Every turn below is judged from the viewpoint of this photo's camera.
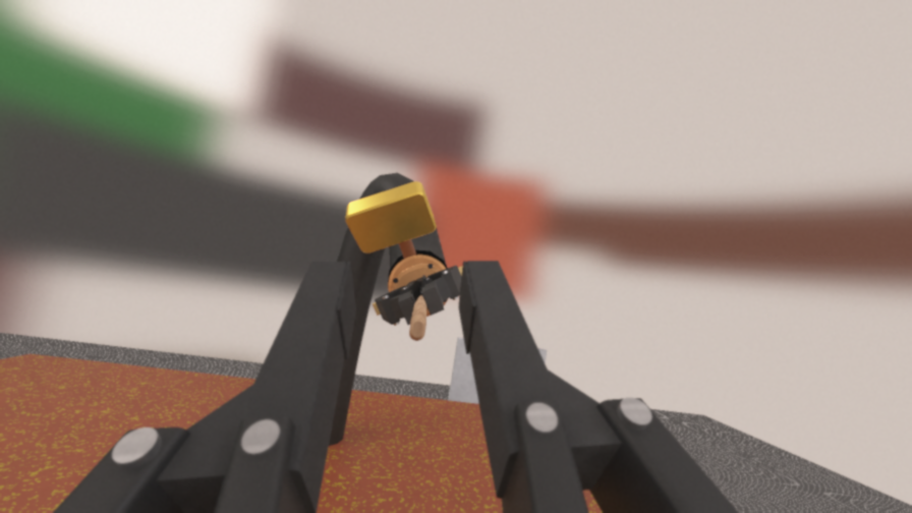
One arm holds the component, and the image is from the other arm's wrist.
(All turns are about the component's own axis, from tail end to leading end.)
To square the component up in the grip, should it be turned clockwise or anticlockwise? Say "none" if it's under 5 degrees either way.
anticlockwise
